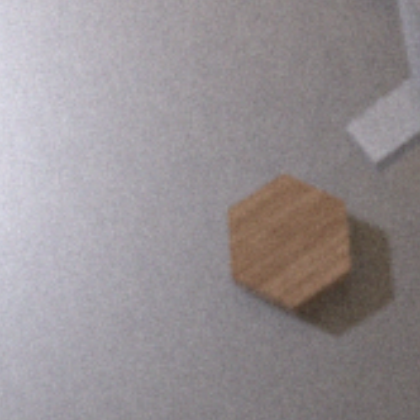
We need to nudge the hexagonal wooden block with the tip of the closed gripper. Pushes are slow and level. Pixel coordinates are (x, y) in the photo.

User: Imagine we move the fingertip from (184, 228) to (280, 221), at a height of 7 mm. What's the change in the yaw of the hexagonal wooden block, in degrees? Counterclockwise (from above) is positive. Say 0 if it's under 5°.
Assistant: -33
